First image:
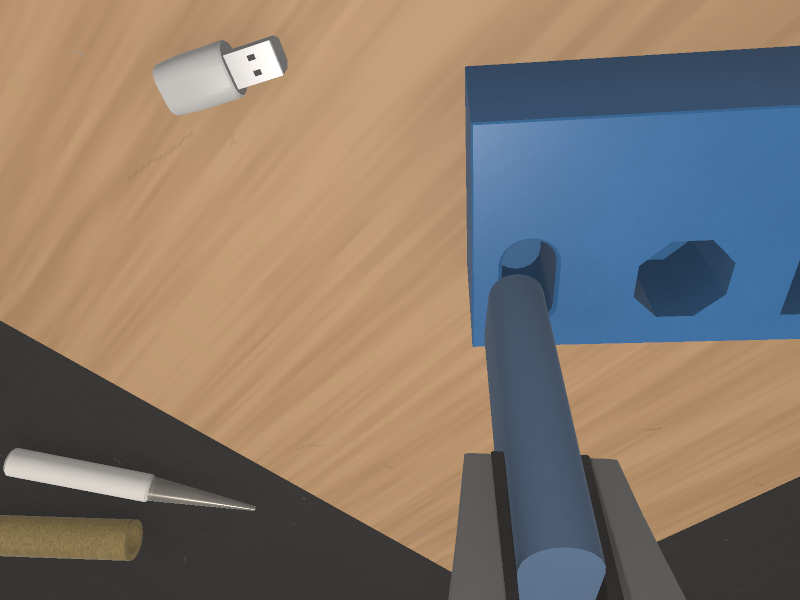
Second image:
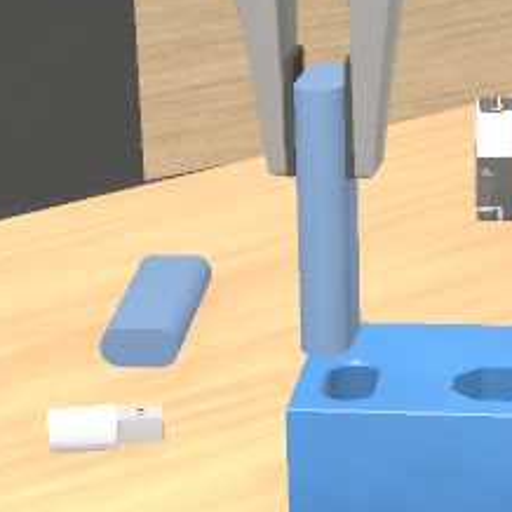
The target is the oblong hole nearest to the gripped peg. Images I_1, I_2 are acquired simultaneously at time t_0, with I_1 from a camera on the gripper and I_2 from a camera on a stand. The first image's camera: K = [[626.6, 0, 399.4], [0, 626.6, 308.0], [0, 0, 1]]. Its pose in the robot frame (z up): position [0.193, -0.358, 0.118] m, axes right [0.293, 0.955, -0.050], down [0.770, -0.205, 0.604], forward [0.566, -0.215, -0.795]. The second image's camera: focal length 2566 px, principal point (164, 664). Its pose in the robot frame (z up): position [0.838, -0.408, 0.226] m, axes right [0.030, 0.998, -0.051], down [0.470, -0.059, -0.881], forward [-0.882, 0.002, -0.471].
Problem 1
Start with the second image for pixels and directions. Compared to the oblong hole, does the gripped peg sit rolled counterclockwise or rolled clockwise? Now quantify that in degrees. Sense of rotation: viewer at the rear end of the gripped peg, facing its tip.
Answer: clockwise, 5°
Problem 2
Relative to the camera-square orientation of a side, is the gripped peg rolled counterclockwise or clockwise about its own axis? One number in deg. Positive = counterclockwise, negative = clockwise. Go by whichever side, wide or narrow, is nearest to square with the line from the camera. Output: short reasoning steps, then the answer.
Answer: Across its tip, its midline runs from (306, 337) to (354, 340)
Square to the camera, that would run from (306, 339) to (355, 338)
So it's rolled about 13° clockwise
So: -13
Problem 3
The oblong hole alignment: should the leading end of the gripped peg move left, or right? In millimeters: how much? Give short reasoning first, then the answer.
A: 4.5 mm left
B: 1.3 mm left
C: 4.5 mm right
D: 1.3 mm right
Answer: Tip at (330, 339), oblong hole at (351, 380)
Gap along the axis ≈ 10.5 mm
Pushed straight in, it lands at (331, 381)
Its miss has a component of 19.3 px left
Scale that way ≈ 4.28 px/mm
Offset = 19.3 / 4.28 = 4.5 mm
So: C
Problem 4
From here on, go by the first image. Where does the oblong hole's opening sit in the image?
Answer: (528, 285)
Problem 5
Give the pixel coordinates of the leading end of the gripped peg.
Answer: (512, 317)
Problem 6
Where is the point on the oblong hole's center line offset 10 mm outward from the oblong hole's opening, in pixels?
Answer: (533, 312)
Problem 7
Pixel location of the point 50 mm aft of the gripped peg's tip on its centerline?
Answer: (543, 519)
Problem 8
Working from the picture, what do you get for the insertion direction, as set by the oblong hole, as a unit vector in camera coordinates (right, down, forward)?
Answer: [0.05, -0.60, 0.80]
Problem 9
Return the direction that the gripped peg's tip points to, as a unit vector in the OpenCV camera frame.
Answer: [0.05, -0.60, 0.80]
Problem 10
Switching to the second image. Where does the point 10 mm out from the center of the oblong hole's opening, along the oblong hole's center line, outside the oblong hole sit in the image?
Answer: (350, 340)
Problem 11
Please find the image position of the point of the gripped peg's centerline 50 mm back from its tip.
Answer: (326, 128)
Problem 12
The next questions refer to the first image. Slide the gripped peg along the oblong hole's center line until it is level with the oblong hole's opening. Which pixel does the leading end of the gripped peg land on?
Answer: (508, 288)
